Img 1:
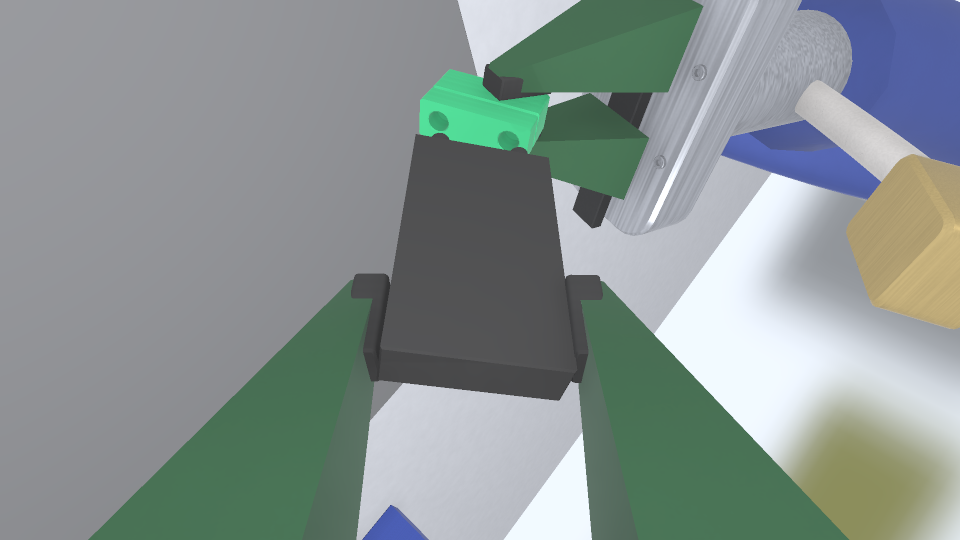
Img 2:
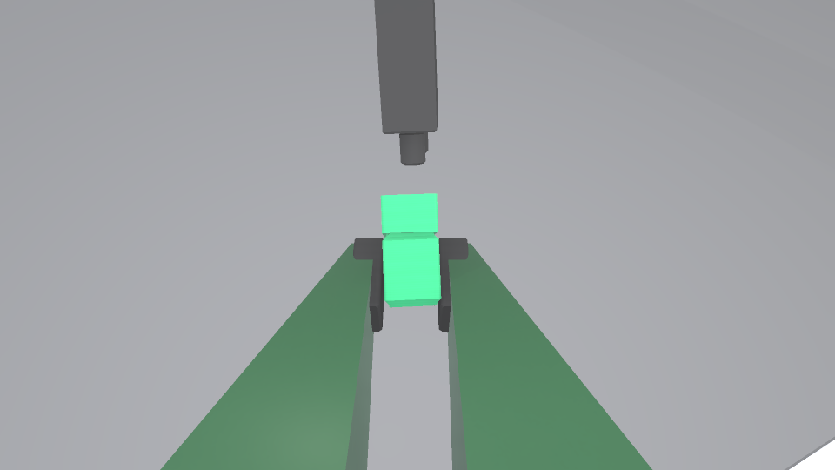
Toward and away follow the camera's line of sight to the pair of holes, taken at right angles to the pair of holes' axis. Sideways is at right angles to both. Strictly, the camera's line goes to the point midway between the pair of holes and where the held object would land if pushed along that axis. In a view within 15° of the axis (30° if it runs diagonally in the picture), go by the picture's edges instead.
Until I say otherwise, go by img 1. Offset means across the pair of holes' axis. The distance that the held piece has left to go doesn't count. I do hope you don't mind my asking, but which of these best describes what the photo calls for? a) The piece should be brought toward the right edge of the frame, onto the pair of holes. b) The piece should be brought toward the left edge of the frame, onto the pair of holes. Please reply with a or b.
b

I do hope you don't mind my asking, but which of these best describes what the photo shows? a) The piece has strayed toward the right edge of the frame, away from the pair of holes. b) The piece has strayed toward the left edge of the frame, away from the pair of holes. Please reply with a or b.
a

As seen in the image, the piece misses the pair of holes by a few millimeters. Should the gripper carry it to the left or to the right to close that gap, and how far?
To the left, 4 mm

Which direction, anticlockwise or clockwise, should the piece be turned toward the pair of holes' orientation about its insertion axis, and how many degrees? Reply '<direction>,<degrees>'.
anticlockwise,6

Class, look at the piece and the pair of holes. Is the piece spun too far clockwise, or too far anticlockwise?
clockwise

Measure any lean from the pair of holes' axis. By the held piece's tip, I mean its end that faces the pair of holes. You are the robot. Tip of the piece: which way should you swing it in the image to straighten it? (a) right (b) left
a

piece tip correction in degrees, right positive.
18

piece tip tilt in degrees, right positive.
-18

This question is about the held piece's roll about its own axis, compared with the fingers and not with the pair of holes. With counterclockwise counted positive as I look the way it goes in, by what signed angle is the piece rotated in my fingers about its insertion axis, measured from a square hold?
-11°

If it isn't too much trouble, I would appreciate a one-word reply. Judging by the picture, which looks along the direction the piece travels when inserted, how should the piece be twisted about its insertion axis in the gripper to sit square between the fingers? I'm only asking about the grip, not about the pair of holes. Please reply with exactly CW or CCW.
CCW

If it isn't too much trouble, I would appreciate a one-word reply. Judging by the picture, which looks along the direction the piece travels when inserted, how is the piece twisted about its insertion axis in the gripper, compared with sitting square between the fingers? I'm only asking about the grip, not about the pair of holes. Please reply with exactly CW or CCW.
CW

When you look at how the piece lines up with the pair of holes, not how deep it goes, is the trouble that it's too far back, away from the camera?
No

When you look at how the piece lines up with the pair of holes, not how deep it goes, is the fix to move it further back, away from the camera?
Yes

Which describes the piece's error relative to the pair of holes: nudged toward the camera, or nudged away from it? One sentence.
It's nudged toward the camera.
